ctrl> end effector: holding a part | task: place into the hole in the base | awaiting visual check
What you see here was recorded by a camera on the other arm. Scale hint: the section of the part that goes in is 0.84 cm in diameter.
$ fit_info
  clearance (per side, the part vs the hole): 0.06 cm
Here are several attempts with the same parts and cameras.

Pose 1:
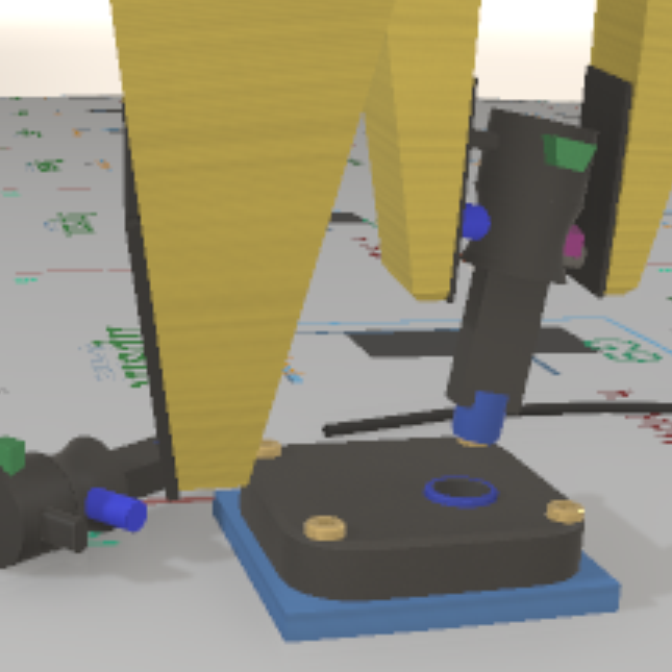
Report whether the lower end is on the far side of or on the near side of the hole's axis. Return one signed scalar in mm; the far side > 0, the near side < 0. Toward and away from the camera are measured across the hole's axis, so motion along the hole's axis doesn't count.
-4

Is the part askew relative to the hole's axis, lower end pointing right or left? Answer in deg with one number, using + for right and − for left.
-9

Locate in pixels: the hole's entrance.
(461,487)

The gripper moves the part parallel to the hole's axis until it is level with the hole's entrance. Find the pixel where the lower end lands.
(470,495)

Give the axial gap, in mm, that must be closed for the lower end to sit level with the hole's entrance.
10 mm

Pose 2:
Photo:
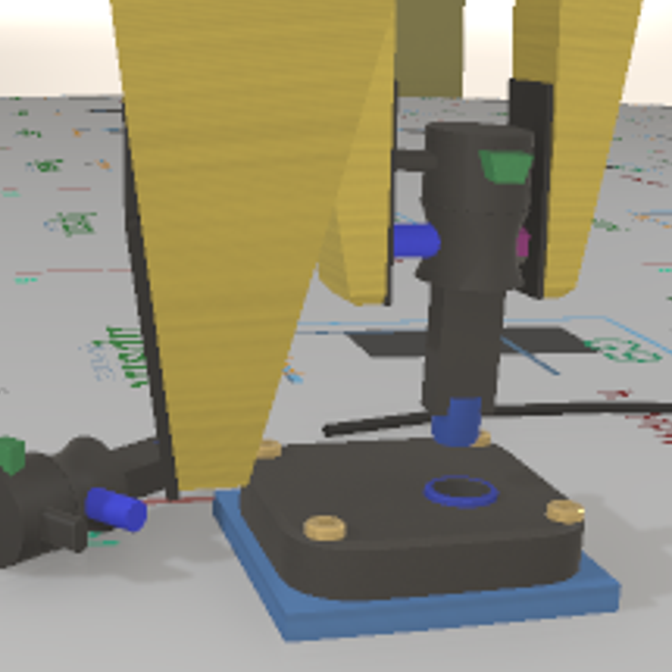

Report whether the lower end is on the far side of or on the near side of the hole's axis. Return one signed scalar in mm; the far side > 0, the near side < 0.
4

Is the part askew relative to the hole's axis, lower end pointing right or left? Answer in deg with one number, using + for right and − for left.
-2

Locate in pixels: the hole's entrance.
(461,487)

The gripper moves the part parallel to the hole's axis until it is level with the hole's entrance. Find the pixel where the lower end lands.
(451,479)

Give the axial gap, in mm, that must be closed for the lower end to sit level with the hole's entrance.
7 mm

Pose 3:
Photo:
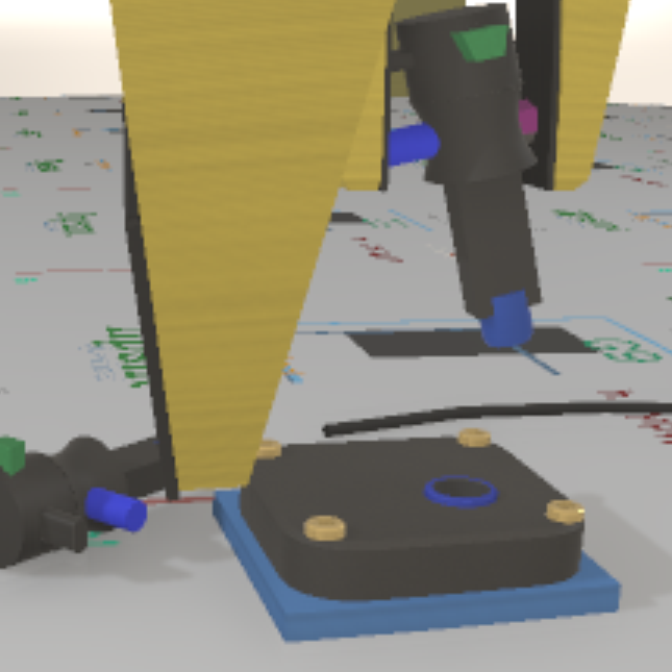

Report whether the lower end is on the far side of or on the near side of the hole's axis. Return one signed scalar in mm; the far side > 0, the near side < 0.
-4

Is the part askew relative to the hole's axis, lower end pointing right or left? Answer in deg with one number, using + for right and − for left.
12

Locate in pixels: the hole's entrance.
(461,487)

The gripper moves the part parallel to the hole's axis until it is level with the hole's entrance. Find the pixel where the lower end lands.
(497,497)

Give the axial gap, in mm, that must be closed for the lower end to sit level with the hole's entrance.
27 mm

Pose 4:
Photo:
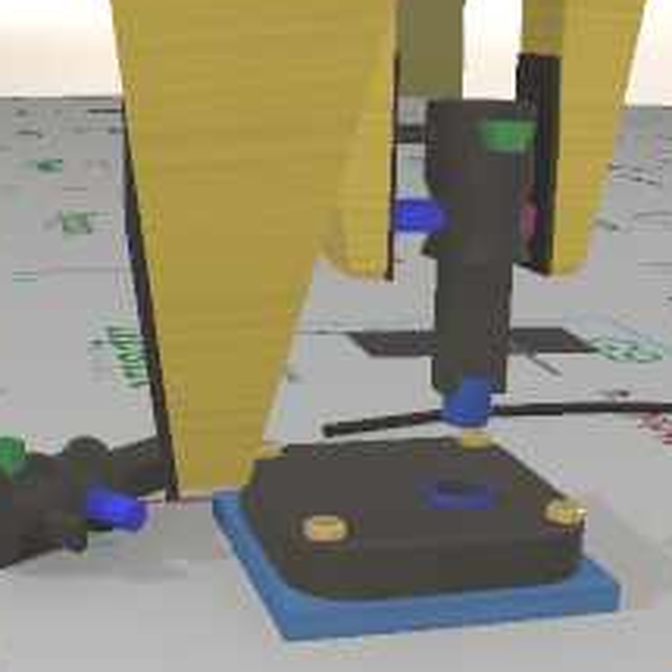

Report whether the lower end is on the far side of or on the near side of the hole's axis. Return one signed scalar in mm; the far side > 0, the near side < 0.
0

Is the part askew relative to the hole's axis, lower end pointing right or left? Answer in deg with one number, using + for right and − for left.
0

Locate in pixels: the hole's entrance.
(461,487)

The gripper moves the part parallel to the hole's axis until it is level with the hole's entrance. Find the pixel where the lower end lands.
(461,487)

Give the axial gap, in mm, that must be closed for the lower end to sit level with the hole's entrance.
12 mm

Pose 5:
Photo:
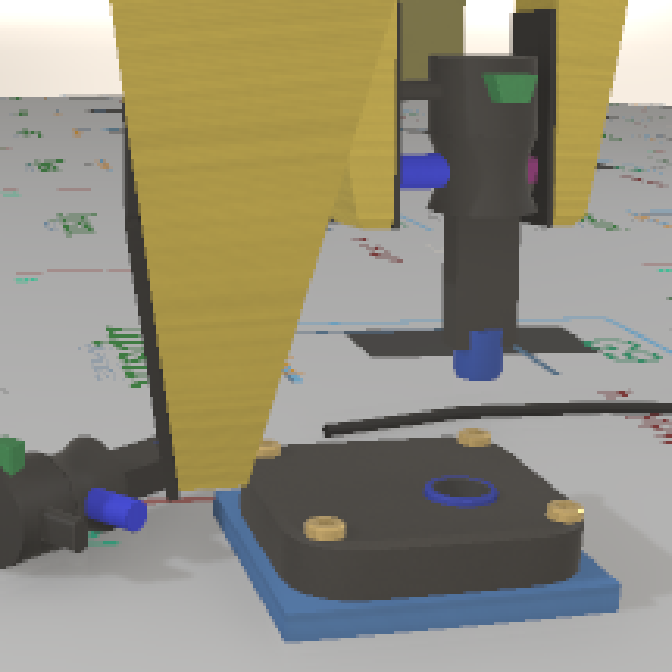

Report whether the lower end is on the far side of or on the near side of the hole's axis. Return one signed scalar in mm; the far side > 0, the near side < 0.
4

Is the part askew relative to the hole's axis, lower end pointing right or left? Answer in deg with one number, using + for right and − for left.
2

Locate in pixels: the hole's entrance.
(461,487)

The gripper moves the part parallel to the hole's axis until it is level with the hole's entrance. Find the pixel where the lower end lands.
(470,481)

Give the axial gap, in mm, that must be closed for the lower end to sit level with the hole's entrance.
19 mm

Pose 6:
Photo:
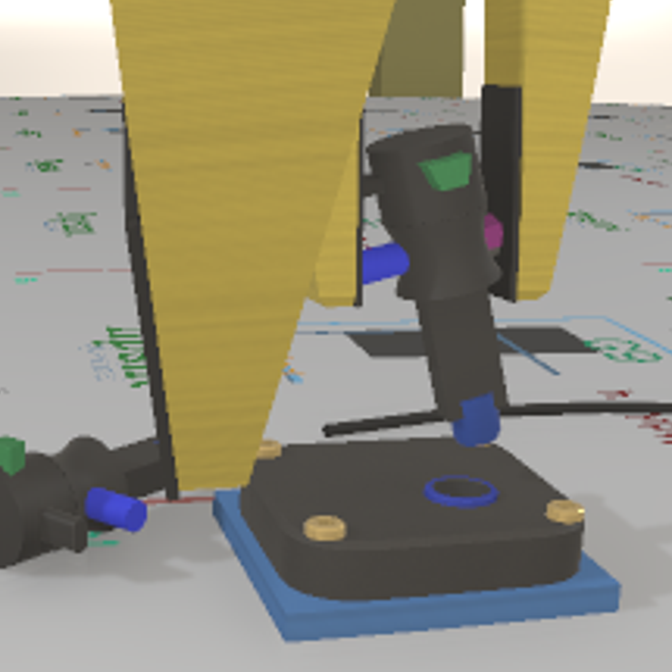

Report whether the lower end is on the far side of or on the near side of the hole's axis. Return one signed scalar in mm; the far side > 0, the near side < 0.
7

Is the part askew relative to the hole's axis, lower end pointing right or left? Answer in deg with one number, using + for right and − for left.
13

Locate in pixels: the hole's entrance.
(461,487)

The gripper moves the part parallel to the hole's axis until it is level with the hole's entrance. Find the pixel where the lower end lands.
(475,475)

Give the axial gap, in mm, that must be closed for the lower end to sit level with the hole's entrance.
7 mm
